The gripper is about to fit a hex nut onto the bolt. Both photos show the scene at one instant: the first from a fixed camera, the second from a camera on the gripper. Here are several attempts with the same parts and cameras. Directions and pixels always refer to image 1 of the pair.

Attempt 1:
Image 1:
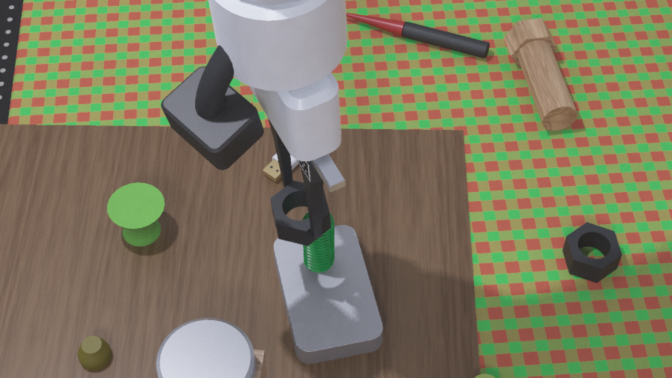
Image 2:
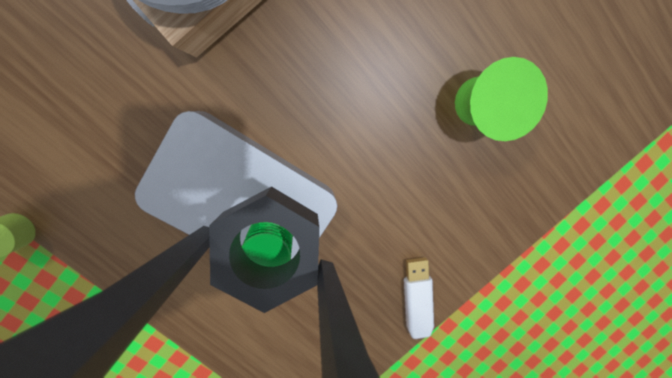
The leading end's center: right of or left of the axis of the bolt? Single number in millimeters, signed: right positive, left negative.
-10.0
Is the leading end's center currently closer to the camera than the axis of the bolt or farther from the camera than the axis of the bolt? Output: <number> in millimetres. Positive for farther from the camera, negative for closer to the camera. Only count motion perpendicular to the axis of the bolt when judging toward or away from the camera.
-4.9

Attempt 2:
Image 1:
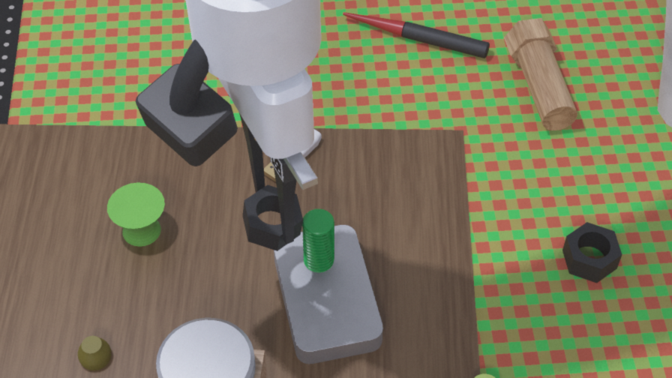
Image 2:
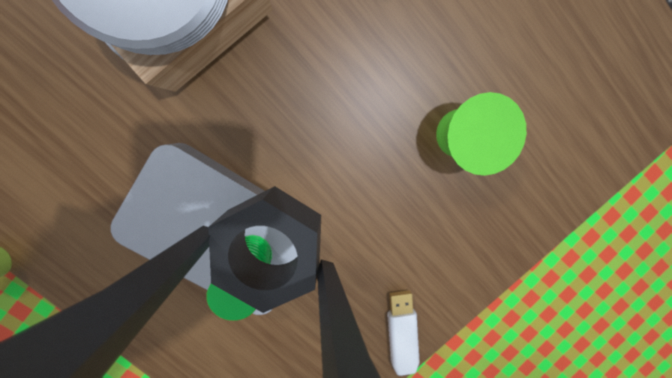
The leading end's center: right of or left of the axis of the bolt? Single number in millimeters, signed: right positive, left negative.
-28.6
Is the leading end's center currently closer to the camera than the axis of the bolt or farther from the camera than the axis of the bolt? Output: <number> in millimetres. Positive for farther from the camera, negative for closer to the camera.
-4.2
